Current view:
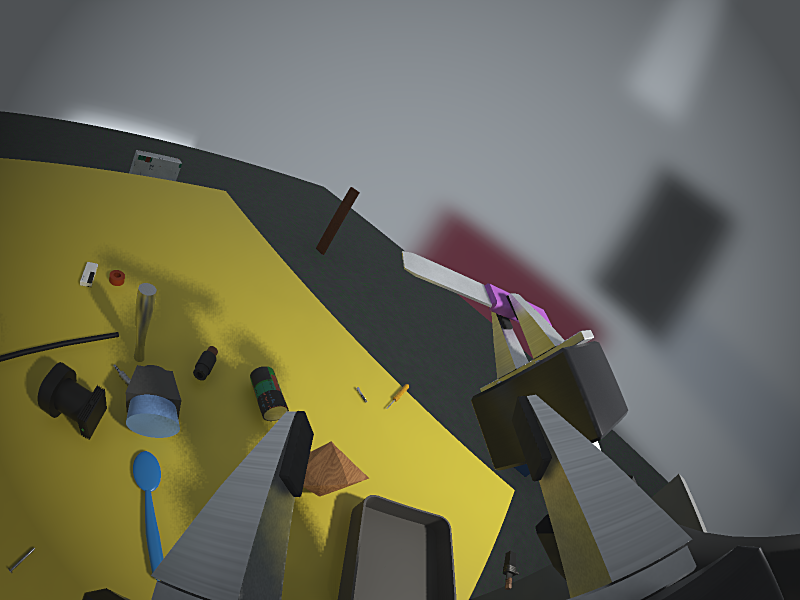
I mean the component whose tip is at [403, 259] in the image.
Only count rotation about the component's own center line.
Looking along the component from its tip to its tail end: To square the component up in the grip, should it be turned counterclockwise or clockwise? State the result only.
Clockwise
